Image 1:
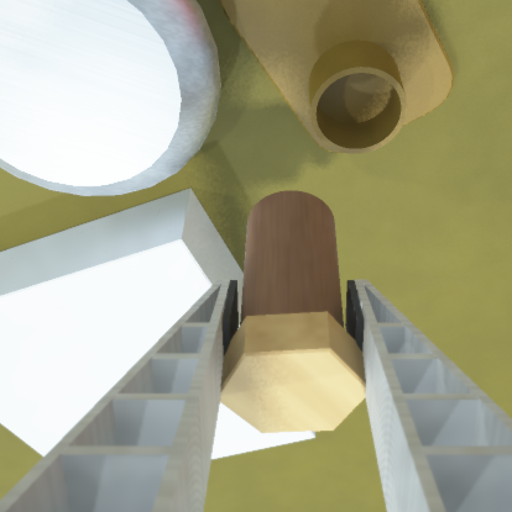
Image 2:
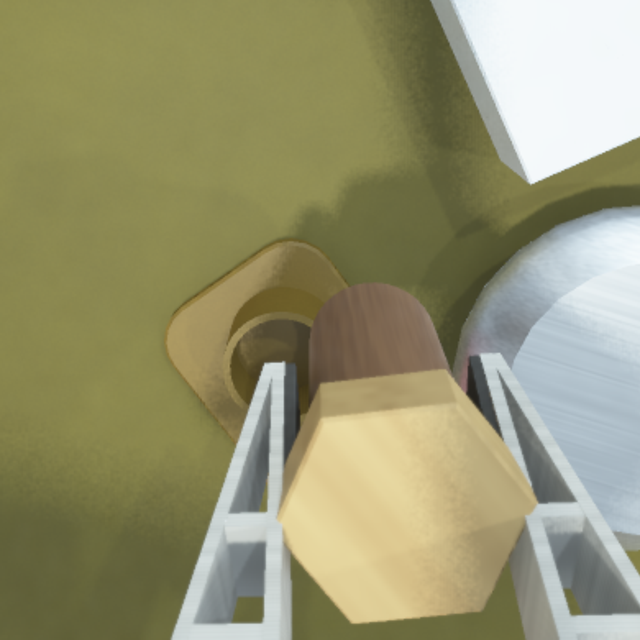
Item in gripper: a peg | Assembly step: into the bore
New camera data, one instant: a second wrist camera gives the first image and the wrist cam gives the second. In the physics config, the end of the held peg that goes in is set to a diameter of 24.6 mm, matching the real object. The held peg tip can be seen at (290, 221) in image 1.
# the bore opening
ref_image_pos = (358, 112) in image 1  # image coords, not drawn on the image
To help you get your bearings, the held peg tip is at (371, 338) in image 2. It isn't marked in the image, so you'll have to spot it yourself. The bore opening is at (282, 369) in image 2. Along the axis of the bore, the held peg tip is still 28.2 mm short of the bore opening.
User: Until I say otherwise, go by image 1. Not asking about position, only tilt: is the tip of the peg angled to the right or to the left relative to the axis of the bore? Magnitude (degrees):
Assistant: 0°
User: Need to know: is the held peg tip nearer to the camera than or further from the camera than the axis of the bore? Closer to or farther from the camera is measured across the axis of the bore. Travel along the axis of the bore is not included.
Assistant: Further
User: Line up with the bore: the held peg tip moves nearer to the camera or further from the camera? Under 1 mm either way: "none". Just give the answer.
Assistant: Nearer
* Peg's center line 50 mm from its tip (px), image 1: (292, 361)
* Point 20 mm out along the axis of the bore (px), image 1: (364, 150)
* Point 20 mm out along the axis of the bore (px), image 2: (279, 408)
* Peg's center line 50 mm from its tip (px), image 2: (396, 478)
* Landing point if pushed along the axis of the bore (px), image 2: (363, 291)
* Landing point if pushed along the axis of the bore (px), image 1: (290, 164)
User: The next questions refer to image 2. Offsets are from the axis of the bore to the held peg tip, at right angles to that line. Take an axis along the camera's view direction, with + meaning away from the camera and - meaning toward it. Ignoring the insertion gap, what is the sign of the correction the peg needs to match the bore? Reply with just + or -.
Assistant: +
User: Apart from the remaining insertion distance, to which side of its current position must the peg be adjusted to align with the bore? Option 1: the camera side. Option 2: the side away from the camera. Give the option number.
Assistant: 2
